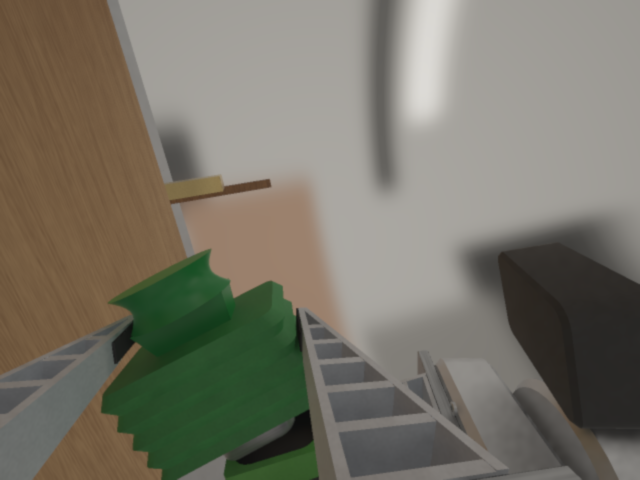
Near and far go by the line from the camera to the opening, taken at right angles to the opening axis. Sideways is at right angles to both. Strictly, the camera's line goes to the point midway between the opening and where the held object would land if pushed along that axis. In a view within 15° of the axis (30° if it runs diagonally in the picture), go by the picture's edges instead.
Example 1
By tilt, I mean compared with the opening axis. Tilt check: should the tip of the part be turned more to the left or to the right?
left
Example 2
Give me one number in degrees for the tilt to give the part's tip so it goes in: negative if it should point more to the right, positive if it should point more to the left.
+14°
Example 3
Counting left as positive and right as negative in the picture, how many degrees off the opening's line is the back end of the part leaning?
14°
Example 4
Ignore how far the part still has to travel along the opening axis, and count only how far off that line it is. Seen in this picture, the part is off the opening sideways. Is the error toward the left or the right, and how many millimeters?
Toward the left, 4 mm
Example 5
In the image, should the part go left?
No
